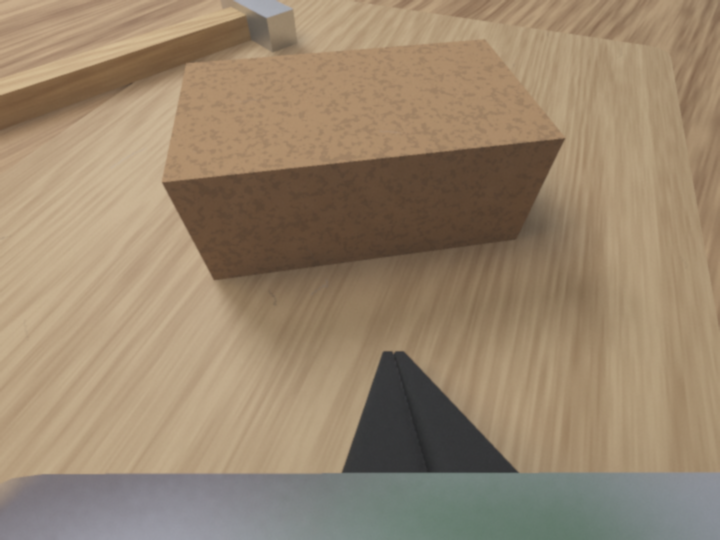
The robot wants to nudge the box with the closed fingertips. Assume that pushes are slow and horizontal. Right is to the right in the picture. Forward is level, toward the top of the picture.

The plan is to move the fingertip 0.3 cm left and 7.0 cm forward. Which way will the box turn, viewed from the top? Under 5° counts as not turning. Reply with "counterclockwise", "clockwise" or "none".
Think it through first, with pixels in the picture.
The push goes from (393, 366) to (378, 208).
In the picture, it goes mostly up.
The center of mass is at (355, 154). Projected to the push's height, it's at (356, 187).
The push's line passes right of the center of mass.
Pushing up, right of the center of mass, turns it counterclockwise.
Answer: counterclockwise
